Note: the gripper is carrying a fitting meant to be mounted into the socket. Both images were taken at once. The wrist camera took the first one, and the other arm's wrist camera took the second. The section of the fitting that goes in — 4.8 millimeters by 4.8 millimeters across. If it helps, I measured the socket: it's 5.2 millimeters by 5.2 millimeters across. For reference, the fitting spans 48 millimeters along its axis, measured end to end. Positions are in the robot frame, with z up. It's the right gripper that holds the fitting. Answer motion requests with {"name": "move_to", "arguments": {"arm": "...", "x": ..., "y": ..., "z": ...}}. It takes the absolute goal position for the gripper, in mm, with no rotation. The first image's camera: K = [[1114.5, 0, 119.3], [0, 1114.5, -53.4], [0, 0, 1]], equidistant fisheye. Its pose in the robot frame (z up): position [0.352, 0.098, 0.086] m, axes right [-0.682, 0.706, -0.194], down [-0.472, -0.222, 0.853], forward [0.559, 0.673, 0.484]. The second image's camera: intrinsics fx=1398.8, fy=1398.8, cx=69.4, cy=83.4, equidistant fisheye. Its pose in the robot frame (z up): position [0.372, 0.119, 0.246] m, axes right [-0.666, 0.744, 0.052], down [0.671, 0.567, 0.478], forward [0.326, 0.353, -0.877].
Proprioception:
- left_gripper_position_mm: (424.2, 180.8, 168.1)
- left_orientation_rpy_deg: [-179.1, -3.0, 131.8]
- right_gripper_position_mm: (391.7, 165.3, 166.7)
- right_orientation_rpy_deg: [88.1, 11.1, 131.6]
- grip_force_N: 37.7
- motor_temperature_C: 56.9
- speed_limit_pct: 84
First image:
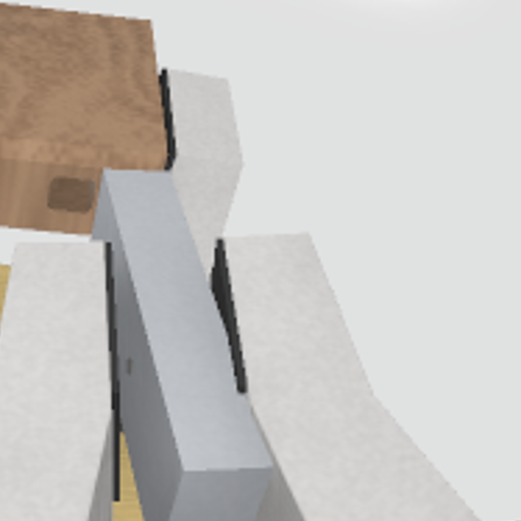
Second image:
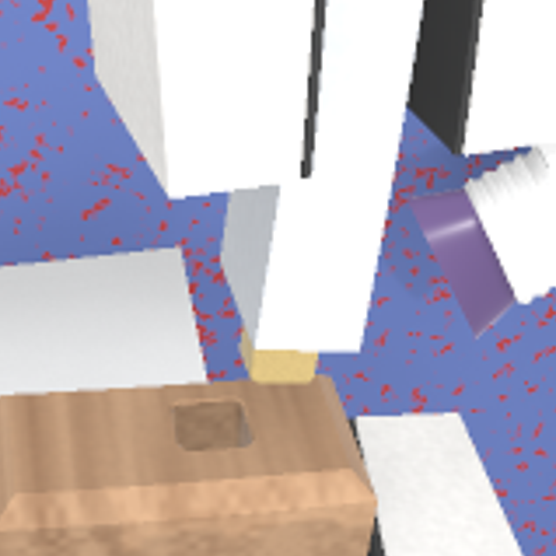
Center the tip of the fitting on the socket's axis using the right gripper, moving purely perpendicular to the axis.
{"name": "move_to", "arguments": {"arm": "right", "x": 395.0, "y": 161.5, "z": 170.1}}
